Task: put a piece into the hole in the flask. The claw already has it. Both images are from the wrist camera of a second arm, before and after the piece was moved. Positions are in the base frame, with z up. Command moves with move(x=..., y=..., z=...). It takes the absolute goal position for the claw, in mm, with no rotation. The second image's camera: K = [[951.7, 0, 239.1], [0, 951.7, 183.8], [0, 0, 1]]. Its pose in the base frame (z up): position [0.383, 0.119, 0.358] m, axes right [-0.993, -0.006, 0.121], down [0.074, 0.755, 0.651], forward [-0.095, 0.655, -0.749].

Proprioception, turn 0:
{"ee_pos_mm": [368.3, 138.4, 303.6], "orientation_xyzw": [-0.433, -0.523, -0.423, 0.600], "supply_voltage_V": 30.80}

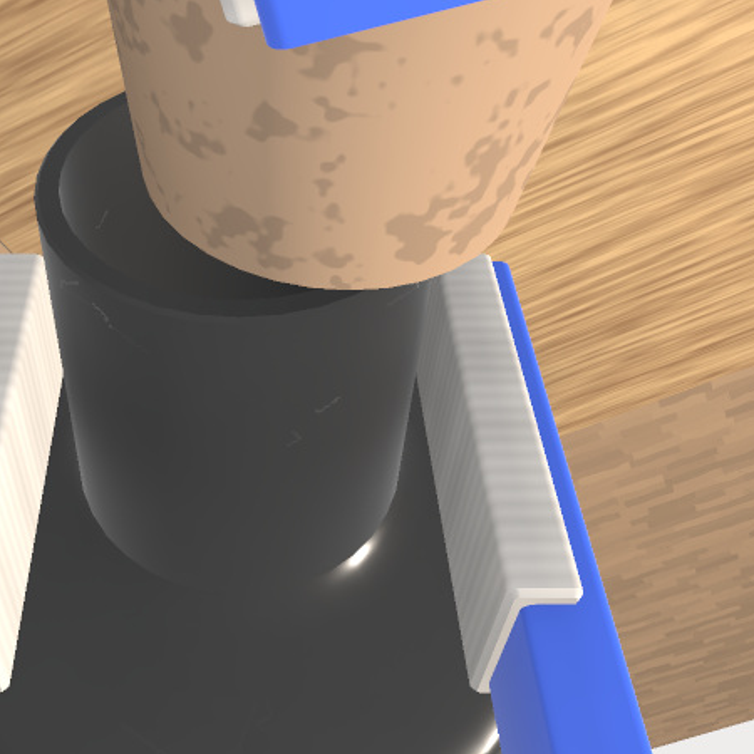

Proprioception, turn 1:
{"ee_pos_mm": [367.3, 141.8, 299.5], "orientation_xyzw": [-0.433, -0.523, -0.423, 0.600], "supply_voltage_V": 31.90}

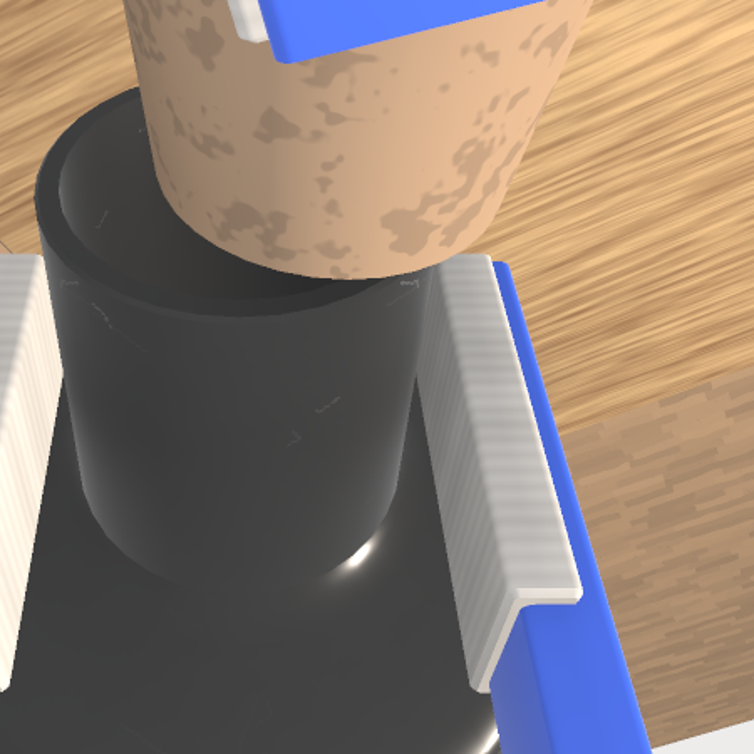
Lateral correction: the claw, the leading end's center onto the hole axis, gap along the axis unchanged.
move(x=373.1, y=142.4, z=288.7)
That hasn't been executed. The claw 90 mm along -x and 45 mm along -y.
move(x=277.3, y=96.8, z=299.5)
